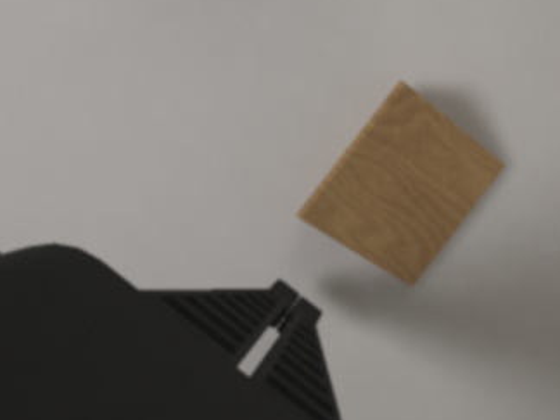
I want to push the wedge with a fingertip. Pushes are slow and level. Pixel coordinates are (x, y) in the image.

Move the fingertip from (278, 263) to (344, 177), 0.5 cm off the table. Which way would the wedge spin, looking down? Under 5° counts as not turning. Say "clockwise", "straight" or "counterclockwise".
clockwise
